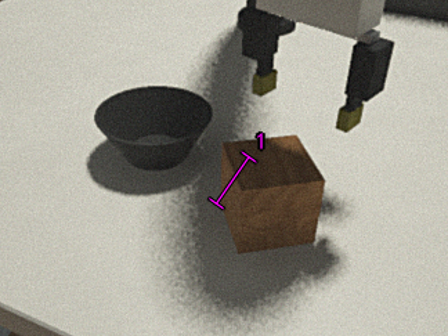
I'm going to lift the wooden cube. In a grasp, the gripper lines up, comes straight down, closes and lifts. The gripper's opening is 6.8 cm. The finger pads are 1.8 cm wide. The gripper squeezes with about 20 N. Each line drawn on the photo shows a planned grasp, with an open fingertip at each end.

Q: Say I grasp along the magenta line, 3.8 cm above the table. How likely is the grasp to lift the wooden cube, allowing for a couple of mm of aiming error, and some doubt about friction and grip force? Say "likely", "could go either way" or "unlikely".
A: unlikely
